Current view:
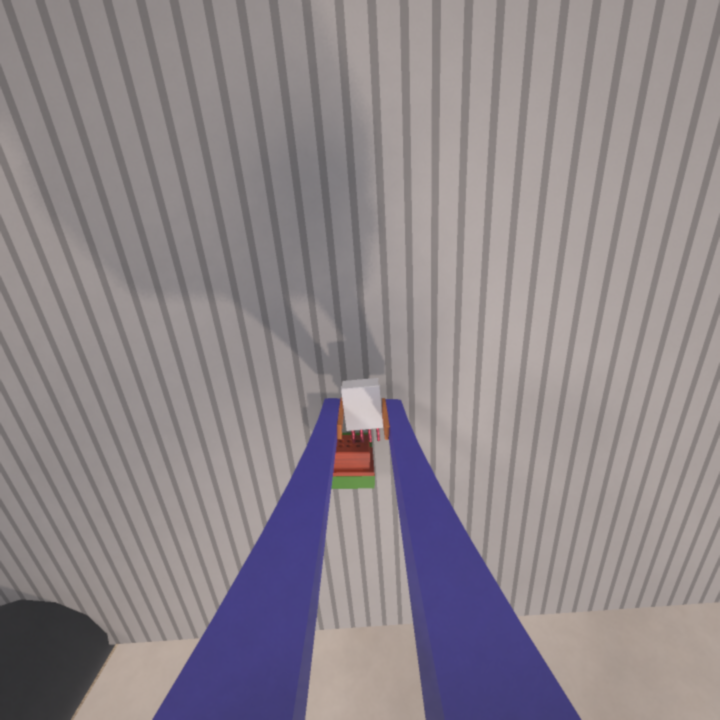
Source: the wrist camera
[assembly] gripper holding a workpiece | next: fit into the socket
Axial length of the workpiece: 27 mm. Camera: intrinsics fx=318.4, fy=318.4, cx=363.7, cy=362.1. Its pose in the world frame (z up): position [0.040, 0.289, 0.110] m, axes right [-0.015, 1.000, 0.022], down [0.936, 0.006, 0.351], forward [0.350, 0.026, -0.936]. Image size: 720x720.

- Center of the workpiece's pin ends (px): (366, 439)
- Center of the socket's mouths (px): (345, 443)
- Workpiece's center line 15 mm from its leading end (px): (363, 408)
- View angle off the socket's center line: 55 deg
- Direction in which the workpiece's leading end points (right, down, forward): [0.09, 0.93, 0.35]
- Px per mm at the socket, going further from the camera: 1.4

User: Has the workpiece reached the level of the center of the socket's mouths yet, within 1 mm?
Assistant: Yes
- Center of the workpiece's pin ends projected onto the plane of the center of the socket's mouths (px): (366, 440)
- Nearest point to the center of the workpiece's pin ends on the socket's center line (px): (345, 441)
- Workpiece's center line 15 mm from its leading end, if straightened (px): (366, 408)

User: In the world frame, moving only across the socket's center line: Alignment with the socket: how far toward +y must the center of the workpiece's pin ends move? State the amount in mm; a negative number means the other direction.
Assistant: -9.0

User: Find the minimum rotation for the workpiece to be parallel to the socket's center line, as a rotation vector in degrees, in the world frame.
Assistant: [0, 0, -6]

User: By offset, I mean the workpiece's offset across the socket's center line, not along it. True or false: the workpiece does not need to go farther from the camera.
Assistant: True

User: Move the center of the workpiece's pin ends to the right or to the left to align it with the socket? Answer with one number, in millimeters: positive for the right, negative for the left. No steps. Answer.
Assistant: -9.0

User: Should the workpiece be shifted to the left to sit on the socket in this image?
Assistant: Yes

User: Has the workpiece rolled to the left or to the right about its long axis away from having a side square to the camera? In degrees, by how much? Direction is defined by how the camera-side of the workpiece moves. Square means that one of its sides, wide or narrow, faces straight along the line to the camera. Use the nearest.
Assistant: Left, 3 deg

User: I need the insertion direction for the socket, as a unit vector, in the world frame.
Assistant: [1.00, 0.01, 0.00]

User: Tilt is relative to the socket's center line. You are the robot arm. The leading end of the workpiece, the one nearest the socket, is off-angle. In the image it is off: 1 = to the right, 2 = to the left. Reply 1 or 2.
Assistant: 1

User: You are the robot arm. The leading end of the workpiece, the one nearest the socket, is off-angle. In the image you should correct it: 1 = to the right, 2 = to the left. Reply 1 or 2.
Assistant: 2
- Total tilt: 6 deg
